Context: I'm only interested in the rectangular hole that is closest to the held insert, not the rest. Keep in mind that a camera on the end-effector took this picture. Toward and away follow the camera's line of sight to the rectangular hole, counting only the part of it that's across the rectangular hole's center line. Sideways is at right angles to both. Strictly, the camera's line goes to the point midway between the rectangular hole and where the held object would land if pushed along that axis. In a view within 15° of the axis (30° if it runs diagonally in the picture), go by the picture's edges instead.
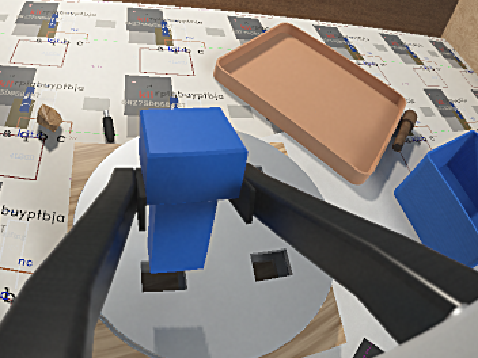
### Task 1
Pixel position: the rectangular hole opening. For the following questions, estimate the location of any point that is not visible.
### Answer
[163, 275]

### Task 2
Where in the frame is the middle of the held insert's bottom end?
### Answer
[174, 257]

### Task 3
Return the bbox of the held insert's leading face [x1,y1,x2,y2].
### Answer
[147, 241, 203, 273]

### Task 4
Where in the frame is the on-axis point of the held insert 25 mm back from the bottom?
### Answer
[179, 220]

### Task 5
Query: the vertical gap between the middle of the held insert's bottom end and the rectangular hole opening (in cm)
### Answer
3.1

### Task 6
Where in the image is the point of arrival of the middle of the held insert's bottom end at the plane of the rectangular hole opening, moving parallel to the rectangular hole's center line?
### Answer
[163, 275]

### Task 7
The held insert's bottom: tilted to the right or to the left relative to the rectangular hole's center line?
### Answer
right

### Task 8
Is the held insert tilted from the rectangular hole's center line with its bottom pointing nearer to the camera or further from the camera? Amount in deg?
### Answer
15 degrees nearer

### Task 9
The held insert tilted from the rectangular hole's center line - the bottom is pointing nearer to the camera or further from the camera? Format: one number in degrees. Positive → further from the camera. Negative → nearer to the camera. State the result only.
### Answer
-15
